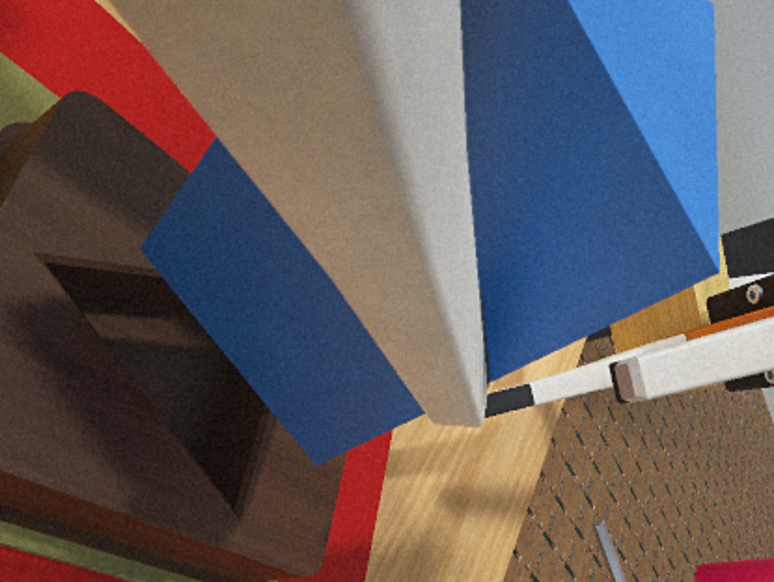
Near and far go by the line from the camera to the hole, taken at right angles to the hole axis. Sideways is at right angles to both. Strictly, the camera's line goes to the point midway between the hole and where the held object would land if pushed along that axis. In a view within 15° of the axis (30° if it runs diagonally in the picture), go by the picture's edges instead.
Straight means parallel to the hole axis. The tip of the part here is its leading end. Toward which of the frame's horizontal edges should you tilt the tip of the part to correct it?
Toward the top edge

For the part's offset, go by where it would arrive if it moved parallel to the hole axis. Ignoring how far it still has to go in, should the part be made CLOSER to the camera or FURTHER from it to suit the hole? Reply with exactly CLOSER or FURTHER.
CLOSER

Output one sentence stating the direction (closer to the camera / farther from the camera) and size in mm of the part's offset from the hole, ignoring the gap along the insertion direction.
The part is 2 mm farther from the camera.

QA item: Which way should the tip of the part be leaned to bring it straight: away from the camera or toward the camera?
The tip should be leaned 10° toward the camera.

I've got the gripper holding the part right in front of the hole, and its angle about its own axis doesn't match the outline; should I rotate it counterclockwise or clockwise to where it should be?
Rotate it 3° counterclockwise.

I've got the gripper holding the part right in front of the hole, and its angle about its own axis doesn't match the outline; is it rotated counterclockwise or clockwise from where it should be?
It's rotated 3° clockwise from where it should be.
